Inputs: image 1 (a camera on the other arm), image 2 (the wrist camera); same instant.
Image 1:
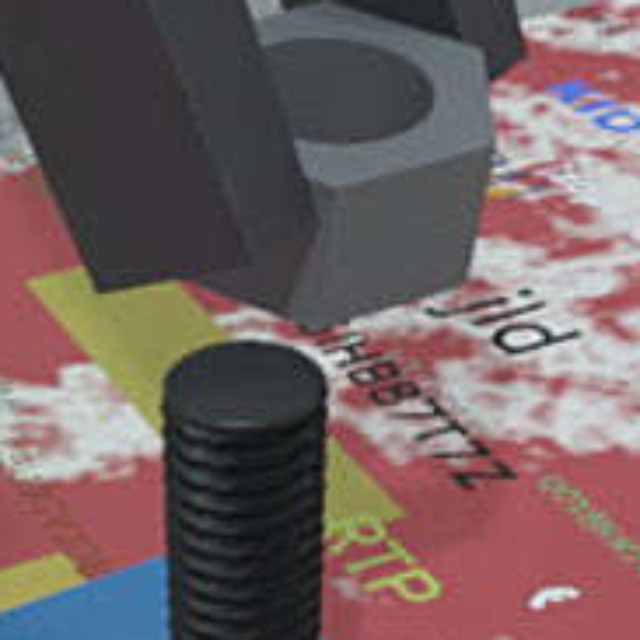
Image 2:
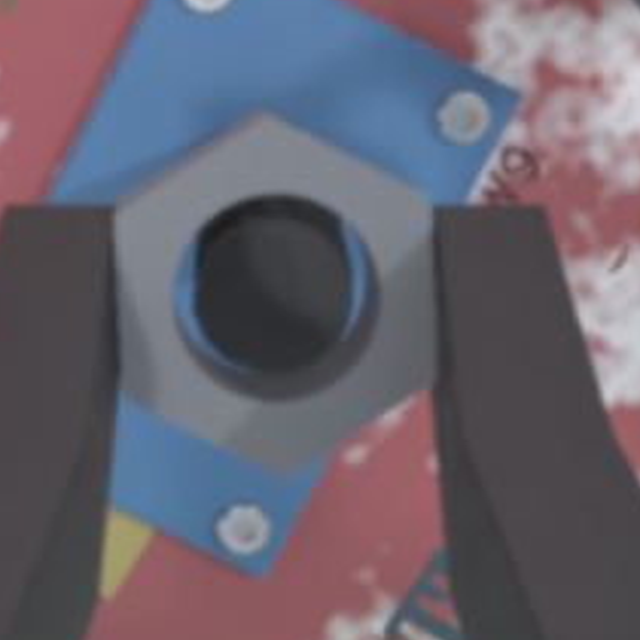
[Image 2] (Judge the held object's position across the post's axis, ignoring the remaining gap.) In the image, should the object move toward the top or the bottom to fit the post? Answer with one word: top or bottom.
bottom
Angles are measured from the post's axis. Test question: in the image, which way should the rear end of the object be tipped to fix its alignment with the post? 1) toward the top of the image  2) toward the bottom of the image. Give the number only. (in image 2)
2
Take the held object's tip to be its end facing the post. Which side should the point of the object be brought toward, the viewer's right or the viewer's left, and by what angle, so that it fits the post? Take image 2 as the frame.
The viewer's right, 2°
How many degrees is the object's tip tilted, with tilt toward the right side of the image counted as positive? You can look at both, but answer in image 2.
-2°
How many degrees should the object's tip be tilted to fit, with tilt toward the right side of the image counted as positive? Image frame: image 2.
2°
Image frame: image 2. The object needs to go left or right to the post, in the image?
Right
